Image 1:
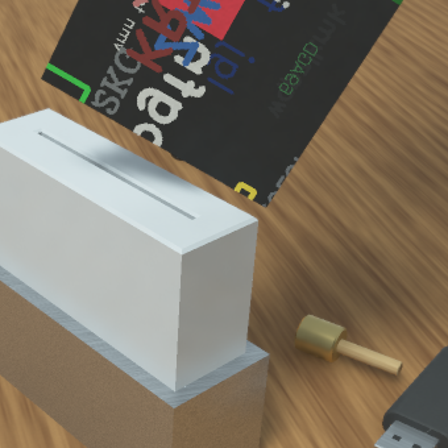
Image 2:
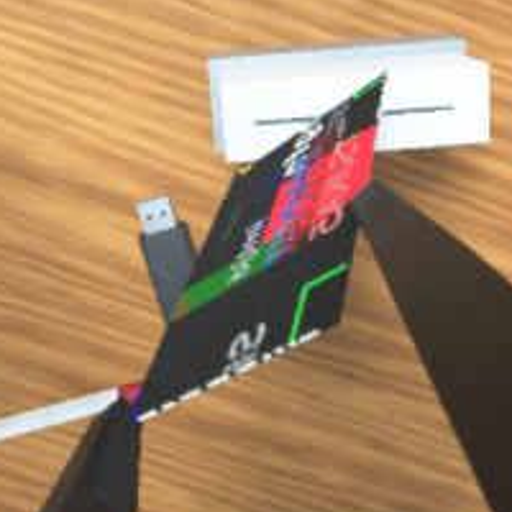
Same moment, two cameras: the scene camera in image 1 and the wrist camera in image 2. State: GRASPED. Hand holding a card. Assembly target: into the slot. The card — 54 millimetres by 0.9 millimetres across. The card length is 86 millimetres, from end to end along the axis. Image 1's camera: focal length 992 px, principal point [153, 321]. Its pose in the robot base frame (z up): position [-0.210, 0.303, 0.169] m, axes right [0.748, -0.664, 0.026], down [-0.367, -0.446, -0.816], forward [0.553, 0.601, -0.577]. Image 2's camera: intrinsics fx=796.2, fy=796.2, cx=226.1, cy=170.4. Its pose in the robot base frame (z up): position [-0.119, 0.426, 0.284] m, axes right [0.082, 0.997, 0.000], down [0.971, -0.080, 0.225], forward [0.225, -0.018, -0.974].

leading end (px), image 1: [155, 144]
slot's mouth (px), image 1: [111, 170]
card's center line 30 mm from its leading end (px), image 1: [227, 17]
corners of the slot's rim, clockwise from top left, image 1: [38, 132], [43, 130], [194, 214], [189, 216]
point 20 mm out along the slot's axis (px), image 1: [111, 85]
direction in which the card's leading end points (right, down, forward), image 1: [-0.46, 0.73, 0.50]
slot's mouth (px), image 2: [353, 116]
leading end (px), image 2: [305, 127]
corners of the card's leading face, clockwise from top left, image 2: [236, 173], [382, 72], [384, 75], [238, 175]
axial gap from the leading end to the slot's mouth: 11.7 mm
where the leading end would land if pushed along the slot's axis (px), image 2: [301, 120]
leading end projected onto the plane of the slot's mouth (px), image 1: [153, 194]
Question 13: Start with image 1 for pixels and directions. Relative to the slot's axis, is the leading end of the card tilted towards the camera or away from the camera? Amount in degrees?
towards, 1 degree
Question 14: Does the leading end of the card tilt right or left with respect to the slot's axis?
left
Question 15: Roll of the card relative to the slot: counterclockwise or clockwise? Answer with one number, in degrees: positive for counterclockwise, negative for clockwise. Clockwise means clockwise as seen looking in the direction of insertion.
38
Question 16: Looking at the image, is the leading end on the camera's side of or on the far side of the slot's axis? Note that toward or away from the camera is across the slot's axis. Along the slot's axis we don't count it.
camera's side
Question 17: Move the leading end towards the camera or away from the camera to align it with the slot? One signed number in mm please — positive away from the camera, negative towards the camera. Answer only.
10.9
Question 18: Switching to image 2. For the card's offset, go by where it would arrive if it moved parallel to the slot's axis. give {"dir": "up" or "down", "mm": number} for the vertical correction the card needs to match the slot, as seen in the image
{"dir": "up", "mm": 1.2}
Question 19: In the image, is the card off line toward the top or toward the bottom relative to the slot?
Toward the bottom
